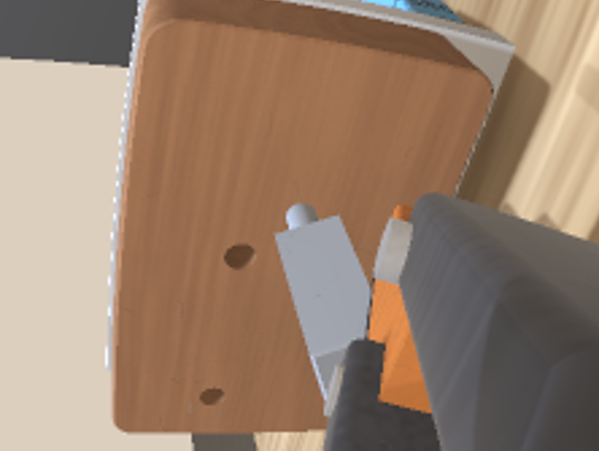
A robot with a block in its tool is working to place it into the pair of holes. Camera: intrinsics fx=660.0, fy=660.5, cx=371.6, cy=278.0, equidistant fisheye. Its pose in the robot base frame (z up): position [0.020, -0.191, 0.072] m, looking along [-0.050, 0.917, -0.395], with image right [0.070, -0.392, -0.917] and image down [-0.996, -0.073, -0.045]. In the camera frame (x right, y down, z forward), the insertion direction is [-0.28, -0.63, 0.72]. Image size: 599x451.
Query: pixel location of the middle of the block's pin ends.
x=323, y=297
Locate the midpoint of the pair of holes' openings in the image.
x=224, y=333
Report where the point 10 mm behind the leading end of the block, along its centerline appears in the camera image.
x=337, y=338
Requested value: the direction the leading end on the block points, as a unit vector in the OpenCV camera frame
[-0.28, -0.63, 0.72]
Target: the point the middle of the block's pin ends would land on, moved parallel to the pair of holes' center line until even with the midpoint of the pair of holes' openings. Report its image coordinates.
x=312, y=266
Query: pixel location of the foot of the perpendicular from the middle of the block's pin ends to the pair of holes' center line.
x=230, y=366
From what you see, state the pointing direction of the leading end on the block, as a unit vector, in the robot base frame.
[0.58, 0.82, 0.00]
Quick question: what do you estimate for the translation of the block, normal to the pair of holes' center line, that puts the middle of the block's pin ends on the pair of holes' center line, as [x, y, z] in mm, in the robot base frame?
[-14.0, 9.8, 13.5]
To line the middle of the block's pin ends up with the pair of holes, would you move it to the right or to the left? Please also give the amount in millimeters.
18.8 mm left
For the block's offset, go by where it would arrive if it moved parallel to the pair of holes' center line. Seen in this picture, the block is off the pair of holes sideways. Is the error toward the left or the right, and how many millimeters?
Toward the right, 18.8 mm
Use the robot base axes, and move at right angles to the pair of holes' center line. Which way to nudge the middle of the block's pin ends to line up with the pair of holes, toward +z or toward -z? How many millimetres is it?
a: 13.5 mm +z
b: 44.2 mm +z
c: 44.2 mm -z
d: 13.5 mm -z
a
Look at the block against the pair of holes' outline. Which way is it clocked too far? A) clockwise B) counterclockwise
B
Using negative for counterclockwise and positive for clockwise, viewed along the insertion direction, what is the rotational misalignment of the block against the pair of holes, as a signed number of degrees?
-25.7°
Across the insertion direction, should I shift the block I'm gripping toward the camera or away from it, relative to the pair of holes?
I should shift it away from the camera.
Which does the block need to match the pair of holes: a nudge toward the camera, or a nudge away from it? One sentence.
It needs a nudge away from the camera.
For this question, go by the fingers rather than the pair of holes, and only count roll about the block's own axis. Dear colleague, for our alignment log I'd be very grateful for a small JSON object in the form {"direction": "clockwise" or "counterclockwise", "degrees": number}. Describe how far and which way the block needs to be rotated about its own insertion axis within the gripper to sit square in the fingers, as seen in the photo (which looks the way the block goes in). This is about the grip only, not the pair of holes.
{"direction": "clockwise", "degrees": 25.7}
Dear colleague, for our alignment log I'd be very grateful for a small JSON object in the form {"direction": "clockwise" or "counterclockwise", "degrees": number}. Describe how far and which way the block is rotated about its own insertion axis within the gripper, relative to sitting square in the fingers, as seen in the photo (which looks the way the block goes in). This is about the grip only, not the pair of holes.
{"direction": "counterclockwise", "degrees": 25.7}
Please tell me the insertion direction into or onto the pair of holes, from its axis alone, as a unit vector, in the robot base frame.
[0.58, 0.82, 0.00]
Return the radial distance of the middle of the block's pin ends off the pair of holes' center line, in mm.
21.8
